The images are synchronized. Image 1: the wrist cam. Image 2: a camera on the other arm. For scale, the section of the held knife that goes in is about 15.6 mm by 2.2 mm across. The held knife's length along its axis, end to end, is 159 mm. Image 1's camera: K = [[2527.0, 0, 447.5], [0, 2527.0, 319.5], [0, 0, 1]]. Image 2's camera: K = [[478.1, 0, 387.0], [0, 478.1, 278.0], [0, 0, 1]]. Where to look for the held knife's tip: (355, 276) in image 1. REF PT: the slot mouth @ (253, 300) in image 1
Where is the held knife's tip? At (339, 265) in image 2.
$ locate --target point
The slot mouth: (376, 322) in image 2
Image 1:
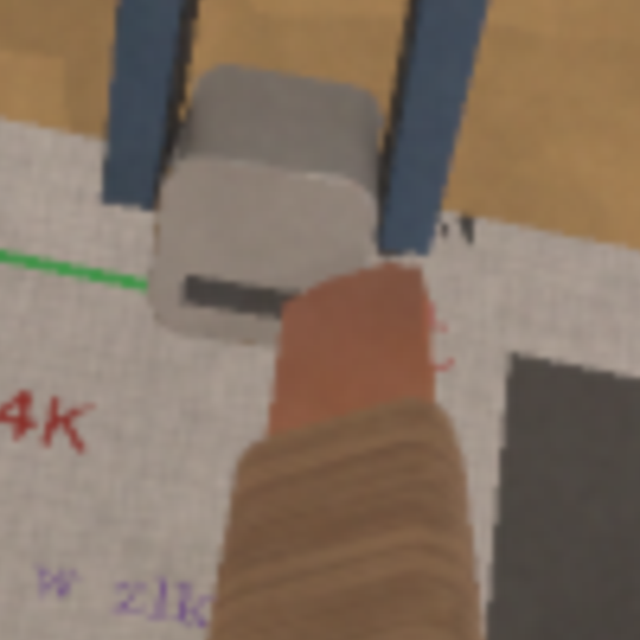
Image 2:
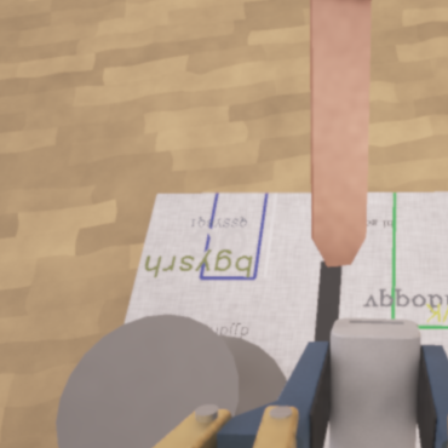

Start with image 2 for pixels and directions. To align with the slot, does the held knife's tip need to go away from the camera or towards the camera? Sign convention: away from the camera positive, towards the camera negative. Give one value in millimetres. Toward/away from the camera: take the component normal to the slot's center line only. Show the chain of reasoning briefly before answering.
Image 2: leading end at (339, 265), slot at (376, 322)
Image 1: leading end at (355, 276), slot at (253, 300)
Let g be the gap along the axis, d the offset away from image 2's camera, and s the offset to the right in image 2
s ≈ -11.6 mm
In image 2 it looks 15.7 mm out along the axis: 0.97 g + 0.23 d + 0.01 s = 15.7
In image 1 it looks -4.8 mm out along the axis: 0.35 g + 0.94 d + 0.06 s = -4.8
Solving: g = 19.0 mm, d = -11.4 mm
So: 11.4
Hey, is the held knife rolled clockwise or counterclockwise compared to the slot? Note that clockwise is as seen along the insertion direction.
Counterclockwise
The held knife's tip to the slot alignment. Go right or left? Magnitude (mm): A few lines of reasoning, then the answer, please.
Leading end at (339, 265), slot at (376, 322)
Gap along the axis ≈ 18.9 mm
Pushed straight in, it lands at (337, 330)
Its miss has a component of 38.4 px left
Scale that way ≈ 3.32 px/mm
Offset = 38.4 / 3.32 = 11.6 mm
So: Right, 11.6 mm
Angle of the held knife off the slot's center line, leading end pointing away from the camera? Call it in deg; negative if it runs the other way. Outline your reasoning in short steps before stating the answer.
If it were straight, the held knife would be seen about 83° from end-on
It's seen about 78° from end-on
Its tail end leans 83 - 78 = 5° towards the camera, so its leading end points away from the camera
So: 5
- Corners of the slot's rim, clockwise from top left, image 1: (184, 274), (326, 297), (321, 326), (180, 303)
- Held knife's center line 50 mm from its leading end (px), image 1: (352, 404)
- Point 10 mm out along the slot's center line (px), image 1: (247, 329)
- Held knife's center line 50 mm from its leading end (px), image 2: (340, 77)
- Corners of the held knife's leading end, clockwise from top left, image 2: (326, 265), (349, 264), (351, 265), (328, 266)
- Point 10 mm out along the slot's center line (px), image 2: (377, 290)
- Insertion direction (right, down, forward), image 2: [-0.03, 0.99, 0.14]
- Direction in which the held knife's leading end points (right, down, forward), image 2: [-0.03, 0.97, 0.23]
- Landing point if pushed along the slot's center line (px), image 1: (359, 223)
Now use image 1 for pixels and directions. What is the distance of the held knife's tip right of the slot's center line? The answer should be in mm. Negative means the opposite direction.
11.4
